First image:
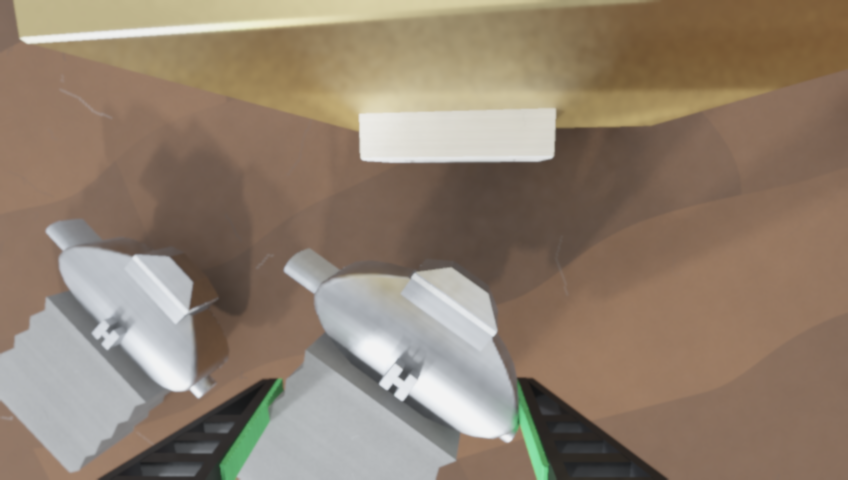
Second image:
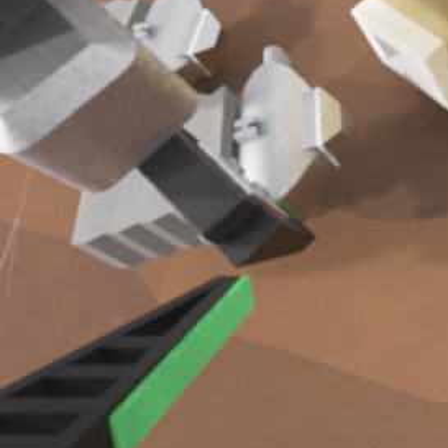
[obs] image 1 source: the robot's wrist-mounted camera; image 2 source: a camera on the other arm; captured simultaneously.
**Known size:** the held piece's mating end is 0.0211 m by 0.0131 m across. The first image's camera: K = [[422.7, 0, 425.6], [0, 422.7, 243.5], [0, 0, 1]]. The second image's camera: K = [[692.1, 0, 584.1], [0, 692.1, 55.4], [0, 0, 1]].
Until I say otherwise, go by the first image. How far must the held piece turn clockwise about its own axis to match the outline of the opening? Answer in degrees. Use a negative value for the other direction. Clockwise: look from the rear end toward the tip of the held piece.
0
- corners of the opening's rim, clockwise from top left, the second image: x=370, y=31, x=416, y=63, x=432, y=91, x=387, y=59
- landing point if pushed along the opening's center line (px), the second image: x=406, y=65
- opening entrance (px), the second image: x=401, y=61
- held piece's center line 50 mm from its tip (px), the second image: x=185, y=172
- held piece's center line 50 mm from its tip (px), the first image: x=356, y=429
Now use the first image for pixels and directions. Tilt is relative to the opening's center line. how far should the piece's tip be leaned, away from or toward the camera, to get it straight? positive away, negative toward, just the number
+4°
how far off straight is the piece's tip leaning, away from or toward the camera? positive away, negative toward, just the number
-4°
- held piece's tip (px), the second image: x=344, y=121
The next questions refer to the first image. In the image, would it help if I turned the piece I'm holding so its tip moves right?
No
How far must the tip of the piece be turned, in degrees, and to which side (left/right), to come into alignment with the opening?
34 degrees, left
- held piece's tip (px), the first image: x=470, y=277
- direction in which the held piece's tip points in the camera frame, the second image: [0.95, -0.31, 0.04]
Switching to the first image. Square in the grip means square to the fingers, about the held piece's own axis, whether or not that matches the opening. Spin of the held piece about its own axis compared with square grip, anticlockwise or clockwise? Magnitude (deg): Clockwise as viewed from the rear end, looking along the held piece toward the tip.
anticlockwise, 11 deg
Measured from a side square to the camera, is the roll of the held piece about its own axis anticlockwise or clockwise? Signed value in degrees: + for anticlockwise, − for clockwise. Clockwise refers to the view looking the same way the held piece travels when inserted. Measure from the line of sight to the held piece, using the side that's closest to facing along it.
-6
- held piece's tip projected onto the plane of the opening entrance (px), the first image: x=472, y=160
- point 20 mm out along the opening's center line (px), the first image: x=459, y=252
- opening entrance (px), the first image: x=460, y=160
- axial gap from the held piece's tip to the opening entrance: 25.6 mm
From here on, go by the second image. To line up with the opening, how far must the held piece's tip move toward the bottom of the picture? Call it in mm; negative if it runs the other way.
-1.9
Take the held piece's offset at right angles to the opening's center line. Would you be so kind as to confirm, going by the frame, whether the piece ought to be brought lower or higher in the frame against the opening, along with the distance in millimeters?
Higher, 1.9 mm
